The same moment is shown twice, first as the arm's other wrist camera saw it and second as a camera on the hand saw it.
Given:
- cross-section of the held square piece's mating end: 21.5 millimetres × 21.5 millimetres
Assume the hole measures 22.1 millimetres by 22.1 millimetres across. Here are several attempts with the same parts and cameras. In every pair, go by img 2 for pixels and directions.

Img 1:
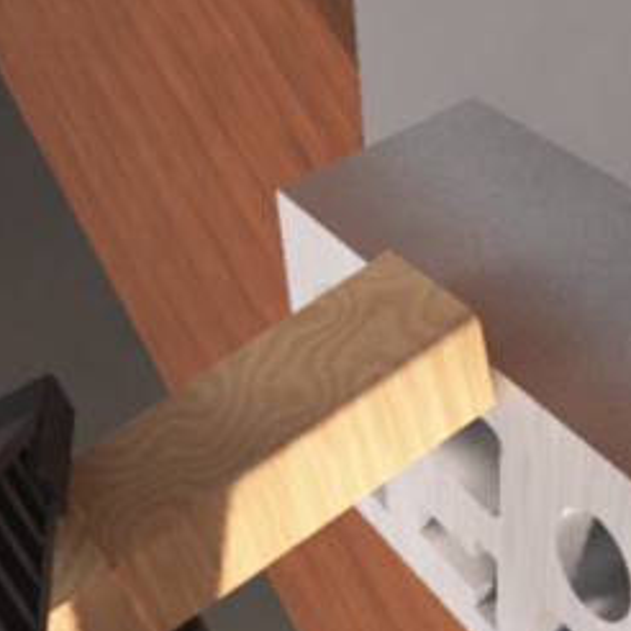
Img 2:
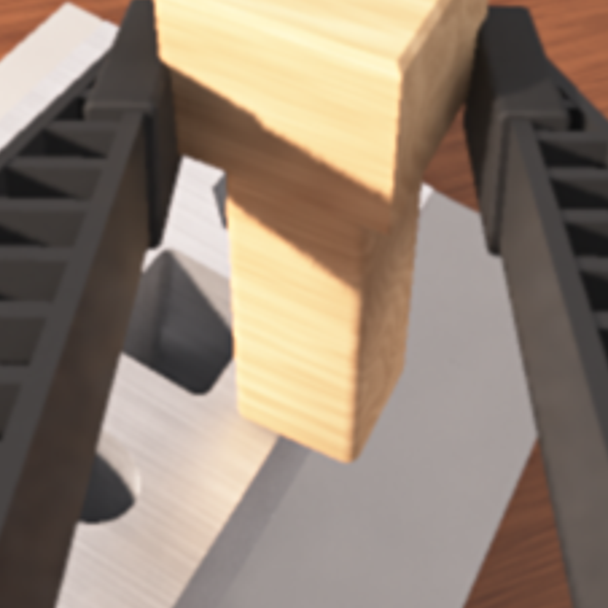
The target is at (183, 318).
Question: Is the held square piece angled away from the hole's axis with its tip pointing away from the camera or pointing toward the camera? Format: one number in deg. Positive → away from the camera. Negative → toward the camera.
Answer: -2
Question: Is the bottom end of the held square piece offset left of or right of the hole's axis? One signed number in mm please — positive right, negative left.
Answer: 25.0
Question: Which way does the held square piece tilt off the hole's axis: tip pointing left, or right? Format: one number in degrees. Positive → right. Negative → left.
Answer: 8
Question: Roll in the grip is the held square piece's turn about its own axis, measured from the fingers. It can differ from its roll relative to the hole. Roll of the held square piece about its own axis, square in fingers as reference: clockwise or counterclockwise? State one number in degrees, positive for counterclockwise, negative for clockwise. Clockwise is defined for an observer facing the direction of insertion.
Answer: -25
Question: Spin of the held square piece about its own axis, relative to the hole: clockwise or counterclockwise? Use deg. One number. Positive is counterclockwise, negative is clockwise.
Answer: 2
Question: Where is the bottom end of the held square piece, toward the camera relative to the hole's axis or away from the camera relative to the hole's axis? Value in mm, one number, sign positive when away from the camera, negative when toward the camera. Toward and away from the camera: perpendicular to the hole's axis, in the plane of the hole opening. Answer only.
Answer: -8.3
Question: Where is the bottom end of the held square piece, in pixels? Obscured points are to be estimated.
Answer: (322, 385)
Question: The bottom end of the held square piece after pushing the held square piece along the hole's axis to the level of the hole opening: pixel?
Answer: (321, 390)

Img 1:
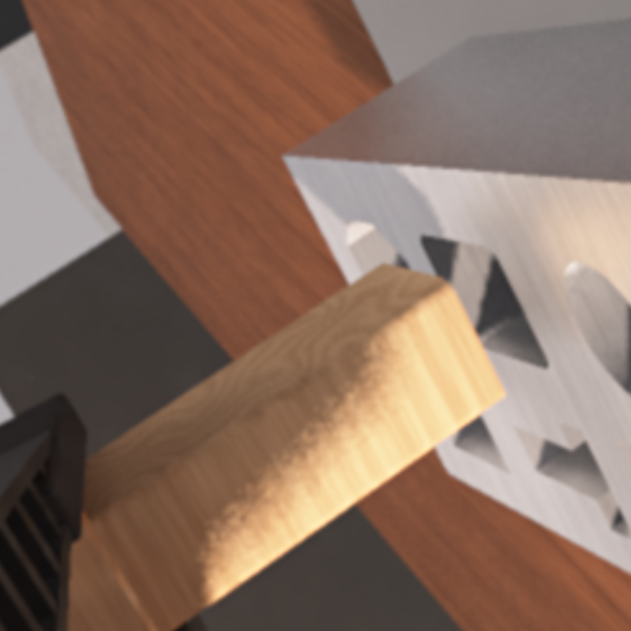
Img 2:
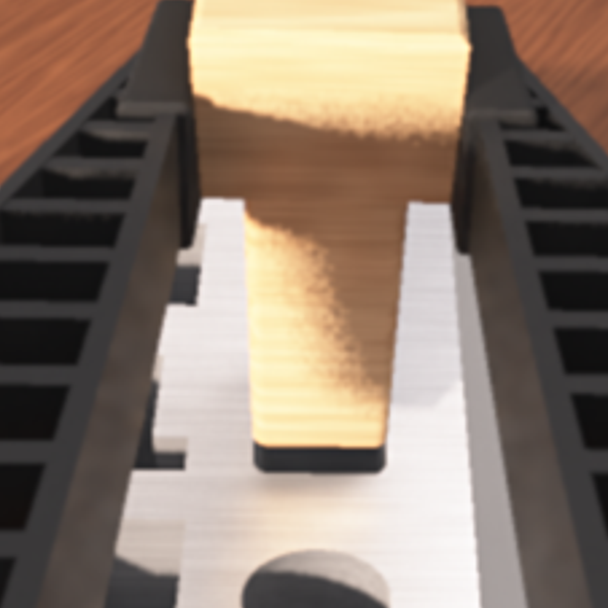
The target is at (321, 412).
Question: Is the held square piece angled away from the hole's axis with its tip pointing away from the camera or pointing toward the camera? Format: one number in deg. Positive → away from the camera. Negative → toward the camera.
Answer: 0
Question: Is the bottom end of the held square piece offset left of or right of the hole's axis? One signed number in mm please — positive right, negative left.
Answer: 0.0
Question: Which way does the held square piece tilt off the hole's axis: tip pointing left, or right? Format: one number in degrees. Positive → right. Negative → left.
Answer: 0
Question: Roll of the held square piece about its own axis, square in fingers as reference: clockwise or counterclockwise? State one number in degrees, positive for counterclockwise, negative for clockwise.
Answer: 0
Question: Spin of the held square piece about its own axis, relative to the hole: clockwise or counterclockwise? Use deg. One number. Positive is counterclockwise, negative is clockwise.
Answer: 0
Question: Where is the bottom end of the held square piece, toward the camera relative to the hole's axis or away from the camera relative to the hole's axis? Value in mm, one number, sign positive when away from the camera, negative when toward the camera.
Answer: 0.0
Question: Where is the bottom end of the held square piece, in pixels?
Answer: (321, 385)
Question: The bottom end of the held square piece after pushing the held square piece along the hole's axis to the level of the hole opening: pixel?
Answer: (321, 412)

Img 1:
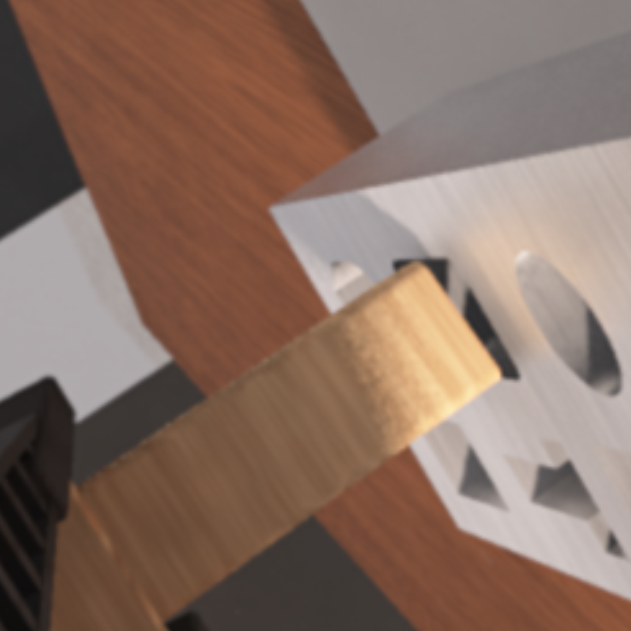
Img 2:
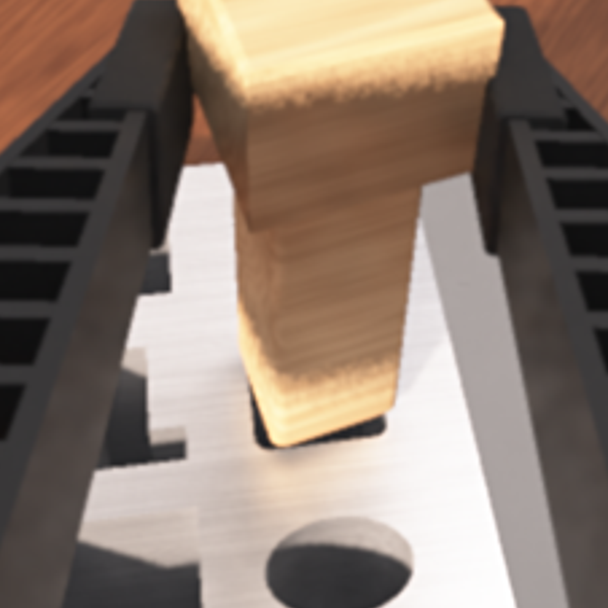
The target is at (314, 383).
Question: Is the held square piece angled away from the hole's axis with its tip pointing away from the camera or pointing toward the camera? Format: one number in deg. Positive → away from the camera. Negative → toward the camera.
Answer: 1
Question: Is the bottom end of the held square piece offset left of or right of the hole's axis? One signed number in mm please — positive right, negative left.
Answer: 0.2
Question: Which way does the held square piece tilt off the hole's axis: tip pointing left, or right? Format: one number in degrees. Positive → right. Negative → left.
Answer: 0
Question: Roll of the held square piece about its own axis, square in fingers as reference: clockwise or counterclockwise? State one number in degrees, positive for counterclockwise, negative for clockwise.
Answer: 21
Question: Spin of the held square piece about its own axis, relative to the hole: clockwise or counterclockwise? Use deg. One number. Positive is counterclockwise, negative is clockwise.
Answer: 12
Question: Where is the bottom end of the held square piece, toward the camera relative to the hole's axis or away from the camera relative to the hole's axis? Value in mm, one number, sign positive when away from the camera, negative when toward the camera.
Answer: 0.0
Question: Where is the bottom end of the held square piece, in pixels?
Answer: (316, 371)
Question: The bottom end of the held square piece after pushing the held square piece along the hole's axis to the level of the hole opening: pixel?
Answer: (315, 383)

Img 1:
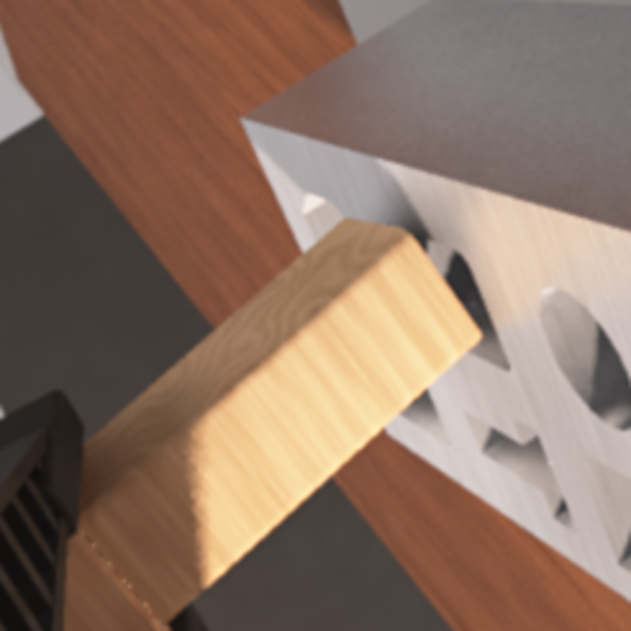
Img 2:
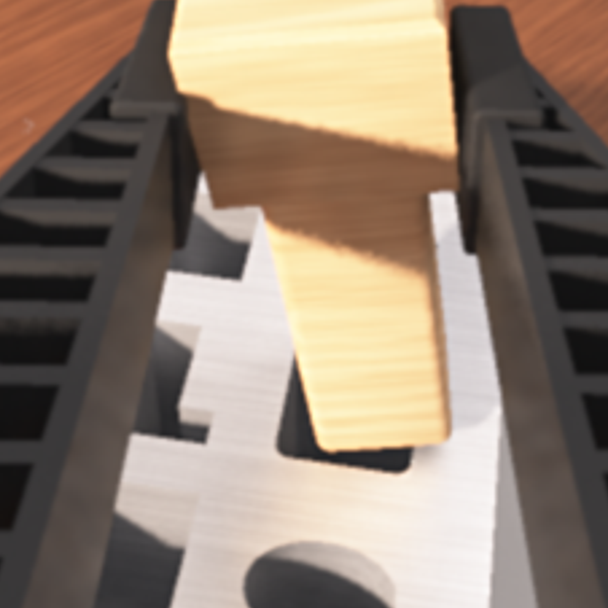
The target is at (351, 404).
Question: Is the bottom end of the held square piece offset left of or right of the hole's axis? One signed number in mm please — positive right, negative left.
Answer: 5.2
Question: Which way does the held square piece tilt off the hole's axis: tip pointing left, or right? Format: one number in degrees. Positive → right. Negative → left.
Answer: 8
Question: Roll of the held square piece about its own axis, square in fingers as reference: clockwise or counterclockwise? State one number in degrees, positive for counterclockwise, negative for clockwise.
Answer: 0
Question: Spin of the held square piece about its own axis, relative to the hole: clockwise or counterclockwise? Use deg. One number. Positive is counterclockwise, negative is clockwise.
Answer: 8
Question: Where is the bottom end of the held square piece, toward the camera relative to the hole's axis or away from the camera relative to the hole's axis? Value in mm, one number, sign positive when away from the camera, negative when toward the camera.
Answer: 1.9
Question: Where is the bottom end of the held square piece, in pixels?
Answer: (383, 386)
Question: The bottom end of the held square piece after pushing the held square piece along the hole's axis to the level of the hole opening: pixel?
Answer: (383, 396)
